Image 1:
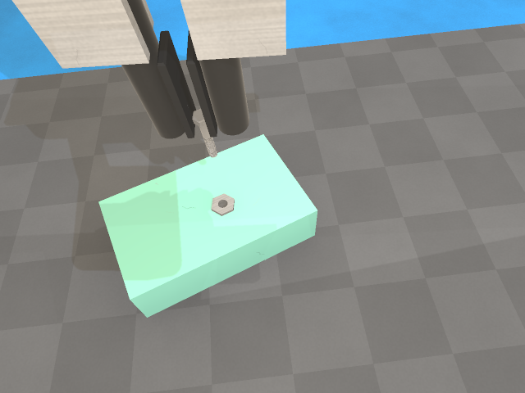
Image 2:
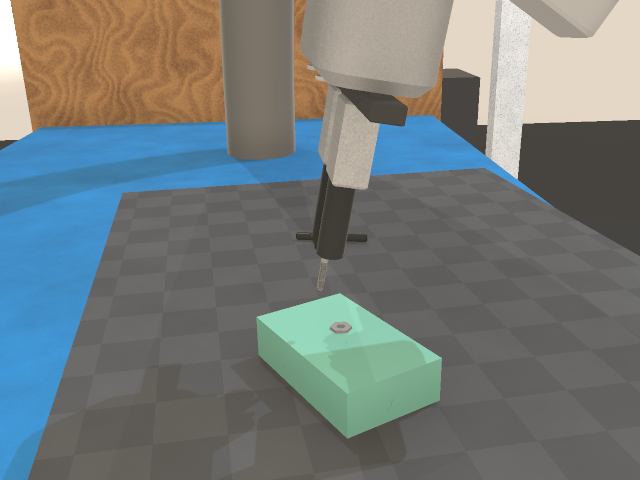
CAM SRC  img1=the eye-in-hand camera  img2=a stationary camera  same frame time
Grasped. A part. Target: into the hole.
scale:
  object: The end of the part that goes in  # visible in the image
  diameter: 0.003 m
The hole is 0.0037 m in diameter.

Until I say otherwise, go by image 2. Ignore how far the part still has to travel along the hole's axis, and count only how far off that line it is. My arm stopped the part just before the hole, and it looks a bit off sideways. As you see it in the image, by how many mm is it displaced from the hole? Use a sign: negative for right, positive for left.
+9 mm
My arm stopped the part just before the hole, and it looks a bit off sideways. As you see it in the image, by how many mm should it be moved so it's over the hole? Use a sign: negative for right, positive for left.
-9 mm
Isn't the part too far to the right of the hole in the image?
No
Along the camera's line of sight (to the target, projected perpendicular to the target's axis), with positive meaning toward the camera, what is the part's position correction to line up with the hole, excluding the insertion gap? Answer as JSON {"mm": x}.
{"mm": -2}
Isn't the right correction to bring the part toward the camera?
No
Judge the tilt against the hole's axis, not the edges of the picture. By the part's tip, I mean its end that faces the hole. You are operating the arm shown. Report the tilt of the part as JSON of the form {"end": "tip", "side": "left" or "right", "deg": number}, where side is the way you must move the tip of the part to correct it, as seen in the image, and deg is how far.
{"end": "tip", "side": "right", "deg": 10}
